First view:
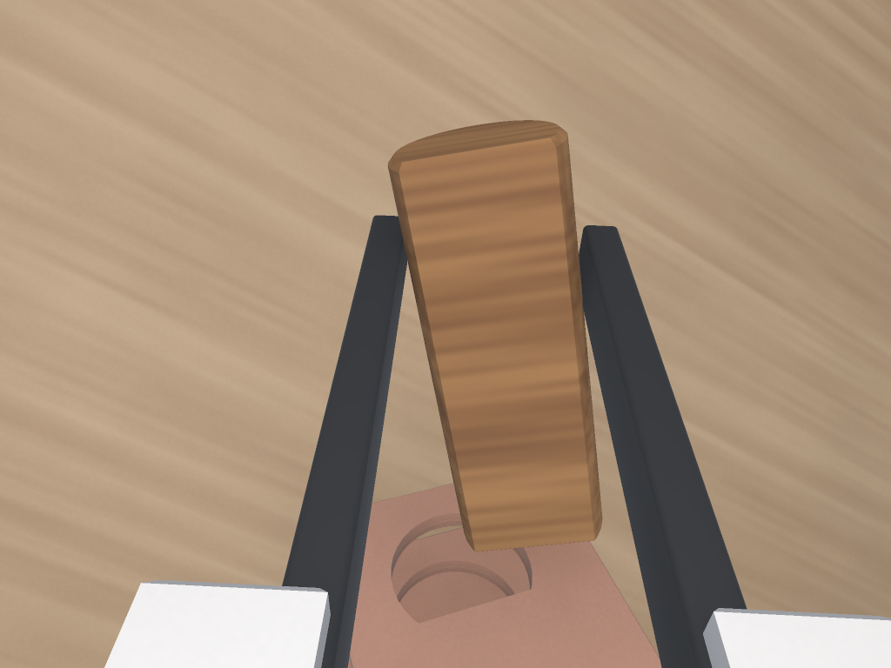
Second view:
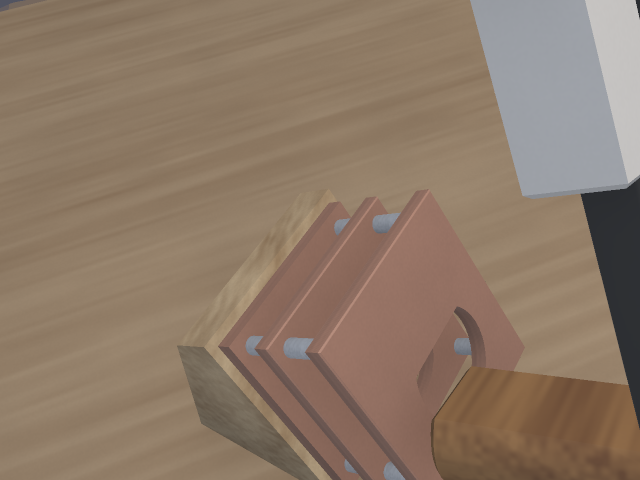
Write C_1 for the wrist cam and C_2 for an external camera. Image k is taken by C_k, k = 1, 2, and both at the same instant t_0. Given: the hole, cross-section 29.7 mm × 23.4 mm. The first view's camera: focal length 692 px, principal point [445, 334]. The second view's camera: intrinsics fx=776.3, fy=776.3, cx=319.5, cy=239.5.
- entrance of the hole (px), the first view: [461, 570]
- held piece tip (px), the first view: [532, 521]
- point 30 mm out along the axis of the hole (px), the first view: [469, 474]
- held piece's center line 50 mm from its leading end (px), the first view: [500, 310]
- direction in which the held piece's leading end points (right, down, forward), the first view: [0.17, 0.88, 0.44]
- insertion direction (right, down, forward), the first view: [-0.04, 0.80, 0.61]
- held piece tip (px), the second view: [453, 420]
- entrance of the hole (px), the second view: [452, 363]
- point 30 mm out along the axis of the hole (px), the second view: [557, 370]
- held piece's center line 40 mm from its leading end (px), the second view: [628, 448]
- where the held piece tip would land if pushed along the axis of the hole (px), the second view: [428, 416]
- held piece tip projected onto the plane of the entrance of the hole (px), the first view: [528, 544]
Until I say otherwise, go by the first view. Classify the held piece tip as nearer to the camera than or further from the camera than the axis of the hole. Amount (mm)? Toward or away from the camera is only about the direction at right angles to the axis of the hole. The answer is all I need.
further, 9.3 mm
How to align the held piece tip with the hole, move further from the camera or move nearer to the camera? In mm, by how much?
nearer, 9.3 mm
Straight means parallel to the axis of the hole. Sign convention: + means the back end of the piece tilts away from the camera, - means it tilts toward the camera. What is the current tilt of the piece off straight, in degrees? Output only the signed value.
+9
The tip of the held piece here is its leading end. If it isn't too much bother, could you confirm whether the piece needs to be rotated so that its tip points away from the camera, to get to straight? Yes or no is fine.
Yes
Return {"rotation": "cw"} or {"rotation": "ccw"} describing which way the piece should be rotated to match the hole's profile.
{"rotation": "ccw"}
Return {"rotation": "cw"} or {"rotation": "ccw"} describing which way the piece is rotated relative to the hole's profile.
{"rotation": "cw"}
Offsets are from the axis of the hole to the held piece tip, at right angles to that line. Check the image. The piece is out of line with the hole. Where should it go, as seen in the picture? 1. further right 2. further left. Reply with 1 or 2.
2
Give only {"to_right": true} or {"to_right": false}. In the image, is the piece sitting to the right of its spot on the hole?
{"to_right": true}
